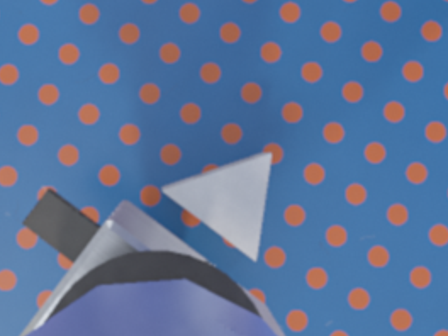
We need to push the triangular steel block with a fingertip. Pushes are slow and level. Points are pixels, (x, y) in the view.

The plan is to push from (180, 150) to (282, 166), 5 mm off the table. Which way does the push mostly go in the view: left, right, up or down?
right

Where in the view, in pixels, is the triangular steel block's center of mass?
(227, 199)

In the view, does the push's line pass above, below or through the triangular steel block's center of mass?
Above it

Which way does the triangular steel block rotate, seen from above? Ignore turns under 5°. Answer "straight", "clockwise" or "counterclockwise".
clockwise
